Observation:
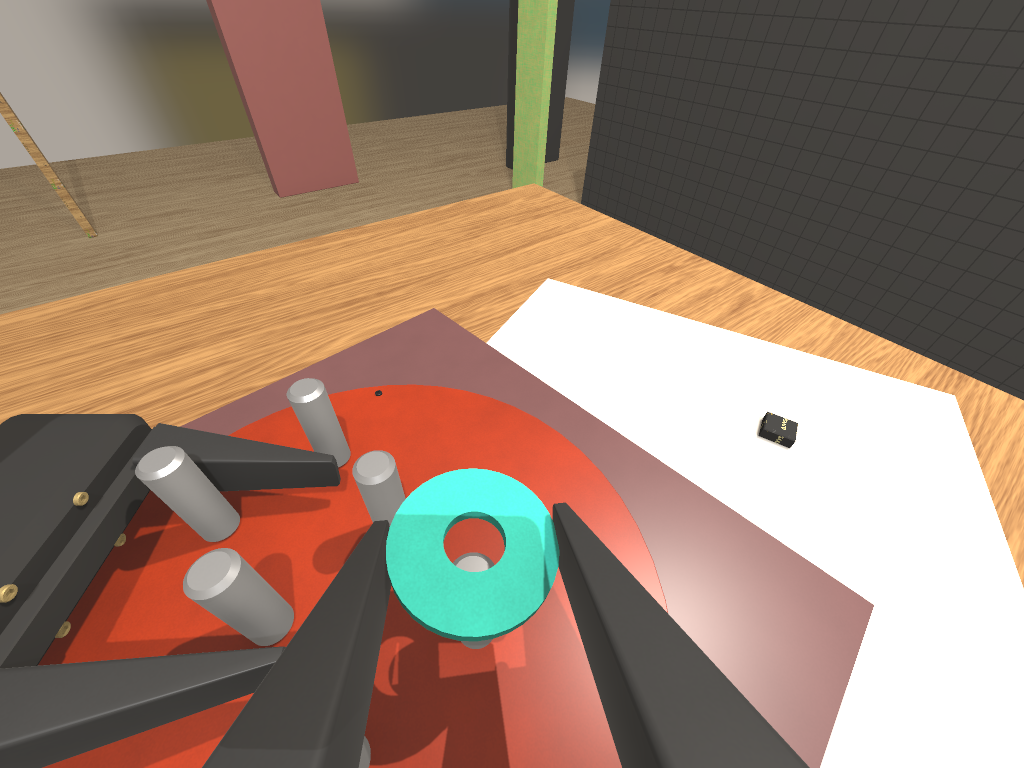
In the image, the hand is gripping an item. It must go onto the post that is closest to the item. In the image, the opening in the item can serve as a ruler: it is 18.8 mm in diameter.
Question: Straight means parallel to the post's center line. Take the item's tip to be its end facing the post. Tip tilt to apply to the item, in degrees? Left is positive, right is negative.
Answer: -6°

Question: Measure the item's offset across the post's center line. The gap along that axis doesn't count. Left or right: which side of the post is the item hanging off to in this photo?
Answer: right

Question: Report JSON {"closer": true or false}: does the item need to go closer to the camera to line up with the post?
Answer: {"closer": true}
